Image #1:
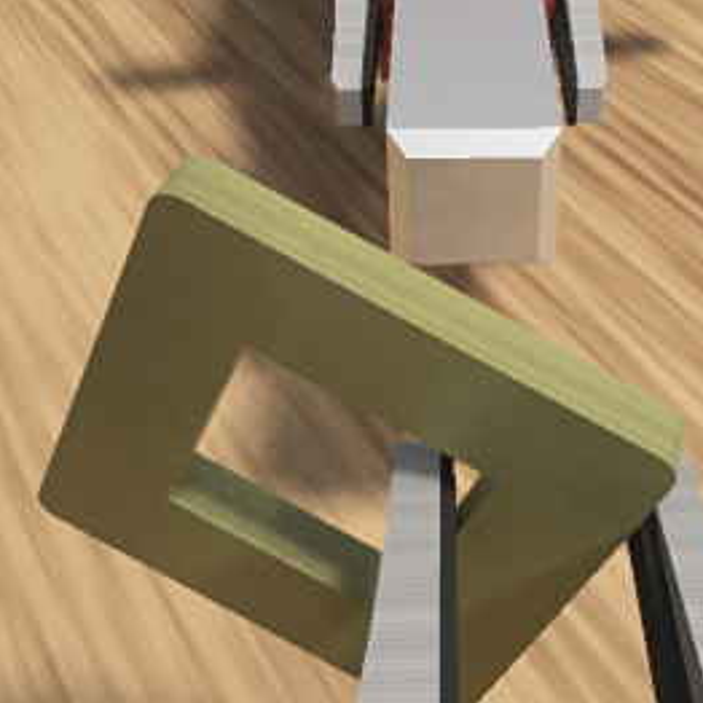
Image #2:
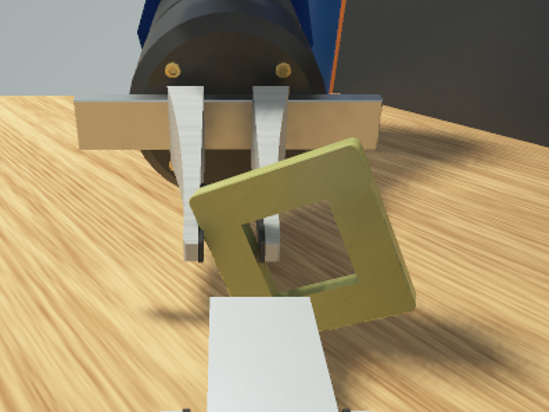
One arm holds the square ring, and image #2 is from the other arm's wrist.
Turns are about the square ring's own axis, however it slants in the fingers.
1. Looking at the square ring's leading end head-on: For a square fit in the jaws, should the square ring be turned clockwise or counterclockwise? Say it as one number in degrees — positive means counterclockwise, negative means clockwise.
-24
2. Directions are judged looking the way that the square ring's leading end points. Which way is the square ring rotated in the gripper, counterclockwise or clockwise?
clockwise
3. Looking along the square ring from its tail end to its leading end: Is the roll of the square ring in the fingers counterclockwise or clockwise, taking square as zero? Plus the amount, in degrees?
24° clockwise
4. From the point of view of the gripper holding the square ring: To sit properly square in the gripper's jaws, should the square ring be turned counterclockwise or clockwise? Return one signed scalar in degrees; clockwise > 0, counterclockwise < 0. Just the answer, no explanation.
-24
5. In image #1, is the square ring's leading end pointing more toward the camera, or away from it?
away
